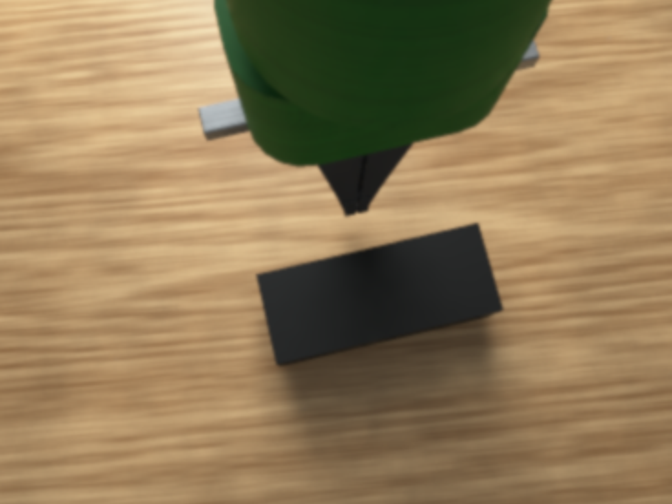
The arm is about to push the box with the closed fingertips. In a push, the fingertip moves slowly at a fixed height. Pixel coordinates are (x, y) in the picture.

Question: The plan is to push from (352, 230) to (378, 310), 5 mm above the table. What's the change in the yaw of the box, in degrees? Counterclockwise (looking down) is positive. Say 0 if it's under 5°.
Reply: 0
